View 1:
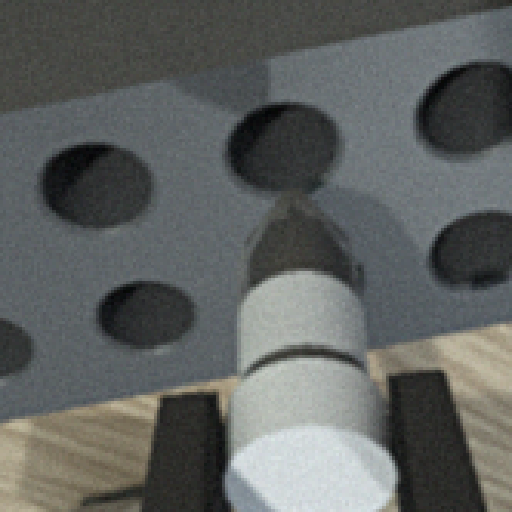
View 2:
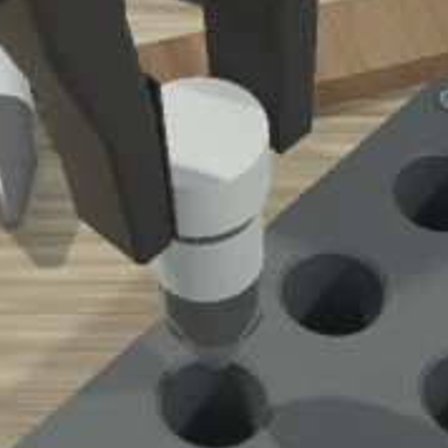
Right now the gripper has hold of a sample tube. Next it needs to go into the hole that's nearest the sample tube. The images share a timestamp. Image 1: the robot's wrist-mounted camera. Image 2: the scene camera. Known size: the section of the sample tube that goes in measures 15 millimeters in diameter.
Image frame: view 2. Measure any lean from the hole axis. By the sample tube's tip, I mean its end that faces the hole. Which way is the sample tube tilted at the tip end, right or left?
Right

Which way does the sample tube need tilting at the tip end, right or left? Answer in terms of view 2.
Left

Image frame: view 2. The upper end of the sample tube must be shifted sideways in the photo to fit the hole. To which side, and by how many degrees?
Right, 5.6°
